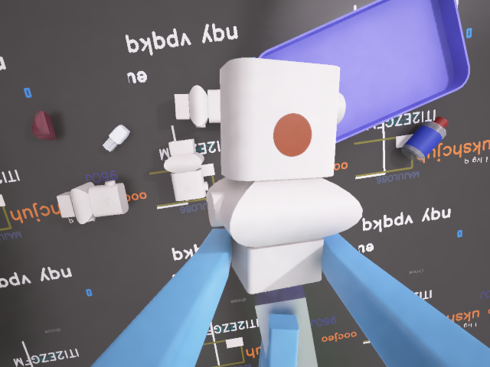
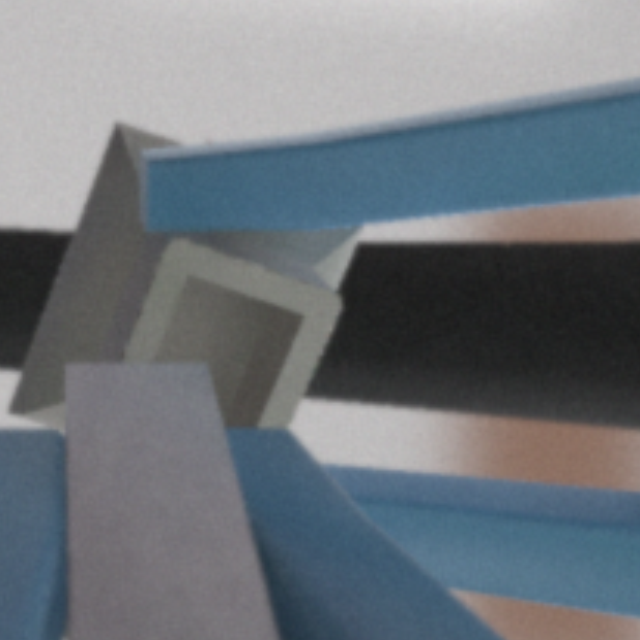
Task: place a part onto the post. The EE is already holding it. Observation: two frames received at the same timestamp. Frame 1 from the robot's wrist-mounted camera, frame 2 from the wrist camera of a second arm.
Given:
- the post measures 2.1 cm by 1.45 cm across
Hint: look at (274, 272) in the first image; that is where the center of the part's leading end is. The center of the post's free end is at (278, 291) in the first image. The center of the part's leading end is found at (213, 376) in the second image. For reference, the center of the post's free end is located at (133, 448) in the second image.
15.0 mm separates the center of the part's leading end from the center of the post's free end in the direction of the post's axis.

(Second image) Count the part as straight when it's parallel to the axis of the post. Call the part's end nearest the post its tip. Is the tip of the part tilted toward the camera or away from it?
toward

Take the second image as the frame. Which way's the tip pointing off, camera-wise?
Toward the camera.

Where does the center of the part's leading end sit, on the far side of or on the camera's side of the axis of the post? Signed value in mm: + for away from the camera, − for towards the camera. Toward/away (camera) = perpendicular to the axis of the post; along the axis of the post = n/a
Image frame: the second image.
2

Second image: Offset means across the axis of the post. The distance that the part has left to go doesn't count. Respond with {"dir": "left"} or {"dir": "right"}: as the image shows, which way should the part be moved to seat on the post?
{"dir": "left"}

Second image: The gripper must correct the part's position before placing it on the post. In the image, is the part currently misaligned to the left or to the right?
To the right

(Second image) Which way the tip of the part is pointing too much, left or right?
It points too much to the right.

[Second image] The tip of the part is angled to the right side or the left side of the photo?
It is angled to the right side.

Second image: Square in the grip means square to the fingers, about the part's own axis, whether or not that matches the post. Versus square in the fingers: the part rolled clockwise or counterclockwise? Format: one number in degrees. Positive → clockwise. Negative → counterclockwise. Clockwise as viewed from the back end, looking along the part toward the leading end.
-20

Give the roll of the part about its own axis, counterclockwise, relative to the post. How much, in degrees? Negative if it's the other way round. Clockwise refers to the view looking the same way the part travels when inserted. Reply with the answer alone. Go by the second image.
20

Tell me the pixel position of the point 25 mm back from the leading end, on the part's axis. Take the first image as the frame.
(275, 210)

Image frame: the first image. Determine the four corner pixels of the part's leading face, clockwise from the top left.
(230, 264), (293, 255), (323, 281), (248, 295)

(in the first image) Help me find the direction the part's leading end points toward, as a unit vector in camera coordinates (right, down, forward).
[0.00, 0.98, 0.18]

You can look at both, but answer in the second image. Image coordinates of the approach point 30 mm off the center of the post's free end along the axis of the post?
(117, 316)

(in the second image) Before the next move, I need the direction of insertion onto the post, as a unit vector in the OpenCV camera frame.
[0.00, 0.40, -0.91]

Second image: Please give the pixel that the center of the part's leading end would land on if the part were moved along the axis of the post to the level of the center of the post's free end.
(232, 449)

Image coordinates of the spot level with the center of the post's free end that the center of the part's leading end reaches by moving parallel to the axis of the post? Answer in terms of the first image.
(281, 306)

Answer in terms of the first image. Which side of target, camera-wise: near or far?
Near.

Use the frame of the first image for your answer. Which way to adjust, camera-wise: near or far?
Far.

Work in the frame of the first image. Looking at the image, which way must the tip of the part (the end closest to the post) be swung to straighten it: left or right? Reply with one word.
right

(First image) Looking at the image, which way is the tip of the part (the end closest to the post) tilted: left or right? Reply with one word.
left
